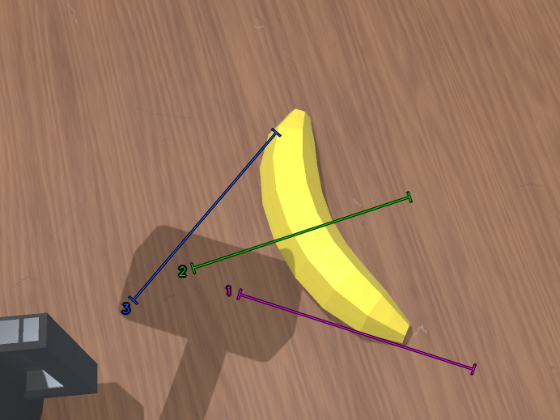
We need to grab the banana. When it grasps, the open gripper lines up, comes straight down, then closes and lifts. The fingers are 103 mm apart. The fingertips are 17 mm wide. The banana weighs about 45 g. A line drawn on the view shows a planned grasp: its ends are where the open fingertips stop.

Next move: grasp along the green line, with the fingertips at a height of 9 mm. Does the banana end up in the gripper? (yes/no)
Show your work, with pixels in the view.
Open fingertips: [193, 268] and [409, 197]
Way in: clear.
The fingers overlap it by 15 mm from their tips.
Width at the pads: 28 mm
Once gripped, the pads press on it about 5° from head-on.
Weight: about 45 g
Center of mass: [314, 226], 5 mm horizontally from the middle of where it's gripped
The pads can hold that.
Answer: yes
